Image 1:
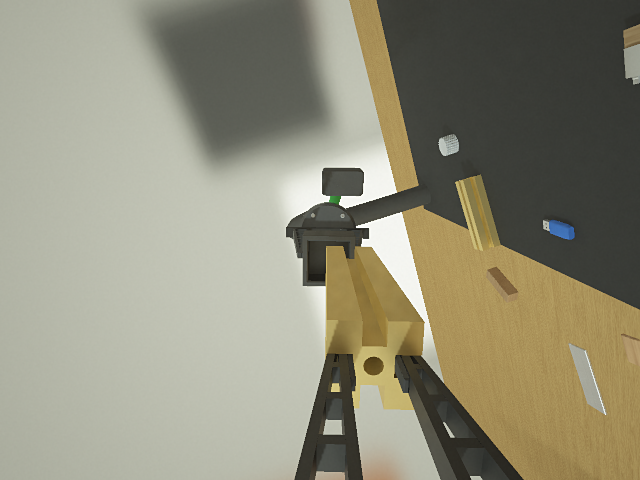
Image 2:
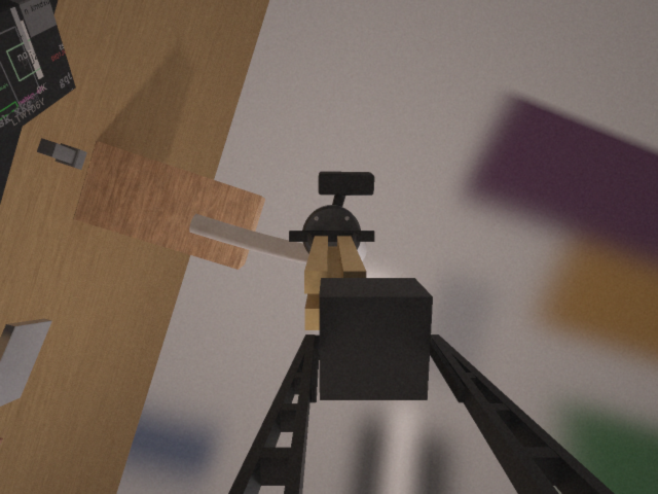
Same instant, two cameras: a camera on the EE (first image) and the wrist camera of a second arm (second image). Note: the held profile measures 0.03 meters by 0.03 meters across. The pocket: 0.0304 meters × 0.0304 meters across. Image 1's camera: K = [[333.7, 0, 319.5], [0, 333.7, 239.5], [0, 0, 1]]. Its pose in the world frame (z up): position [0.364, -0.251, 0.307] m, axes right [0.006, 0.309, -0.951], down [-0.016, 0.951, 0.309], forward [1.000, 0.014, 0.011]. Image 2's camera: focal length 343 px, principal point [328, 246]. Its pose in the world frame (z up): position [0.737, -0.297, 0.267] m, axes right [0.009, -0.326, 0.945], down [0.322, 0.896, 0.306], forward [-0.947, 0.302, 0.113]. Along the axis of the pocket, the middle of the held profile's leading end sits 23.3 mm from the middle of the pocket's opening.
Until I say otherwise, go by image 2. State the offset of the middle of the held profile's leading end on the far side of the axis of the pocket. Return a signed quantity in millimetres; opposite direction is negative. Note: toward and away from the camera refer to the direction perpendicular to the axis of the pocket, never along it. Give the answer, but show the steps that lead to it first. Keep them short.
Image 2: tip at [335, 301], pocket at [366, 322]
Image 1: tip at [348, 268], pocket at [328, 261]
Let g be the gap along the axis, d the offset away from image 2's camera, and s the offset to the right in image 2
s ≈ -12.5 mm
In image 2 it looks 13.5 mm out along the axis: 0.39 g - 0.92 d - 0.1 s = 13.5
In image 1 it looks 4.9 mm out along the axis: 0.24 g + 0.95 d - 0.22 s = 4.9
Solving: g = 23.0 mm, d = -3.6 mm
So: -3.6

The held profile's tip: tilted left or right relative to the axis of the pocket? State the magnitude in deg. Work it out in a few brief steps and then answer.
Tip at [335, 301]
50 mm back along its center line: [333, 275]
If it were straight, that would be at [333, 275]
The difference has a component of 0.0 px left
At about 1.58 px/mm, that's 0.0 / 1.58 = 0.0 mm
Its tail end leans asin(0.0 / 50) = 0° that way
So: 0 degrees

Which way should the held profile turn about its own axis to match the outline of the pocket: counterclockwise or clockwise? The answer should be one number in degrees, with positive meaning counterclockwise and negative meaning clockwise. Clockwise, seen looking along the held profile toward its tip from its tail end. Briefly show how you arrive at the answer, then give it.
Across its tip, its midline runs from [304, 301] to [366, 301]
Matched to the pocket, that would run from [304, 301] to [366, 301]
So it's rolled about 0°
So: 0

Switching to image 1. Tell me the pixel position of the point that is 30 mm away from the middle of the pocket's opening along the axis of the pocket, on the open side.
[329, 272]

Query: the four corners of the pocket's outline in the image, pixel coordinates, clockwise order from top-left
[308, 240], [349, 241], [348, 281], [307, 281]

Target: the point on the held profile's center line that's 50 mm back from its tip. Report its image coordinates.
[354, 292]

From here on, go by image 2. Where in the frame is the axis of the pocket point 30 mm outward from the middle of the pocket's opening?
[360, 299]

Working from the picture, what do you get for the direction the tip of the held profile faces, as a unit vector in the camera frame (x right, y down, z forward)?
[0.00, 0.17, -0.99]

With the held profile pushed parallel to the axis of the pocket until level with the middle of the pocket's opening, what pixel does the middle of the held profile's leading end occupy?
[336, 319]

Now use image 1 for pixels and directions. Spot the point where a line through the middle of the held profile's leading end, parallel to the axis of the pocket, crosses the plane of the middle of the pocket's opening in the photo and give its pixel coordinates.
[346, 260]

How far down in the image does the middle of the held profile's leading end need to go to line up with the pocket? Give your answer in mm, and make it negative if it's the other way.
1.1
